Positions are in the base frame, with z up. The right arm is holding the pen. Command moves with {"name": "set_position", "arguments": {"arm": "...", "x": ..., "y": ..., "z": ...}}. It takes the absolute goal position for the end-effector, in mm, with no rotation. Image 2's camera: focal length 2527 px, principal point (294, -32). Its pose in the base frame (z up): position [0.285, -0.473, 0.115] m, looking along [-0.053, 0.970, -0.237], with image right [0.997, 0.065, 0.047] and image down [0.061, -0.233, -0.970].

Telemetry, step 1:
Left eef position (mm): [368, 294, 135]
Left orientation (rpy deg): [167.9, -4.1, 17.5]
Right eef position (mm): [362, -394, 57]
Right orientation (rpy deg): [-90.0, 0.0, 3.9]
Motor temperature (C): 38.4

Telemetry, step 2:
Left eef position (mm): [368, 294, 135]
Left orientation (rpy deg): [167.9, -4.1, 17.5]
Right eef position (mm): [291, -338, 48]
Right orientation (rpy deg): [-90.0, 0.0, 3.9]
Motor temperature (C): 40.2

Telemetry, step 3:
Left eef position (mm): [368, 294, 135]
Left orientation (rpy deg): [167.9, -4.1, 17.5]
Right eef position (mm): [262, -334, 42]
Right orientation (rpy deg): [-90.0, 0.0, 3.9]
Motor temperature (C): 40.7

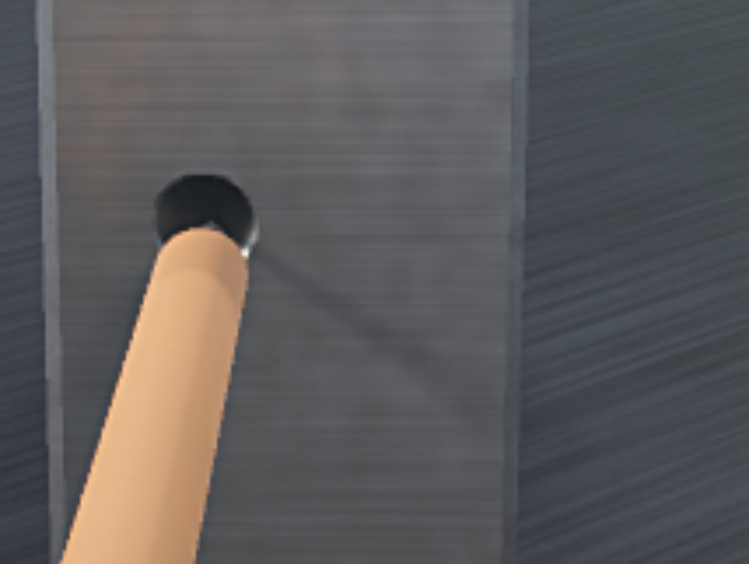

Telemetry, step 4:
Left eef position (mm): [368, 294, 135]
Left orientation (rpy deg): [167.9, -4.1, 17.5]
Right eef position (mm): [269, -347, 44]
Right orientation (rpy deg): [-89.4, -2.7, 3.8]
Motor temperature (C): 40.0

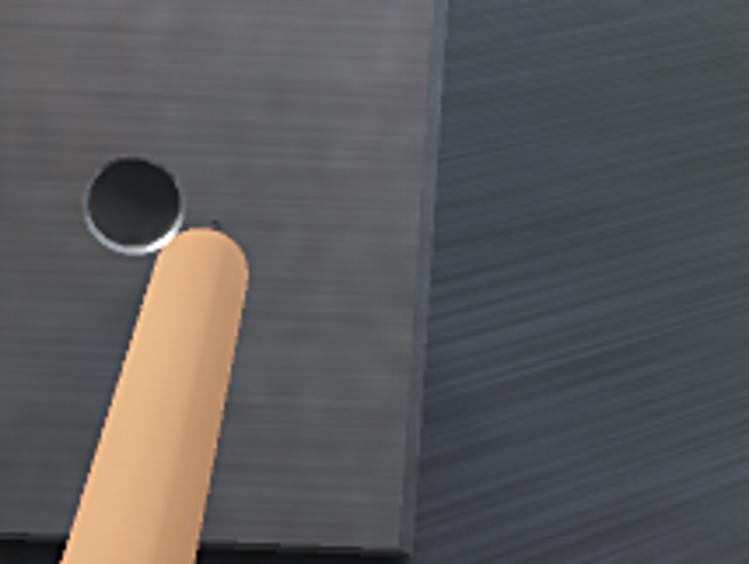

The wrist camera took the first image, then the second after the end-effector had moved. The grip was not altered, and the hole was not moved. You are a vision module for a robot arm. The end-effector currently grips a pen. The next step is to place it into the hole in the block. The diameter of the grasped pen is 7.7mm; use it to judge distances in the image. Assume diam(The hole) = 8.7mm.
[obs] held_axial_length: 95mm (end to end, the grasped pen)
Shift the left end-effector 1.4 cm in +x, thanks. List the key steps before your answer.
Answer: Now at [368, 294, 135]
Move by [14, 0, 0]
x: 368 + 14 = 382
y: 294 + 0 = 294
z: 135 + 0 = 135
So: {"name": "set_position", "arguments": {"arm": "left", "x": 382, "y": 294, "z": 135}}
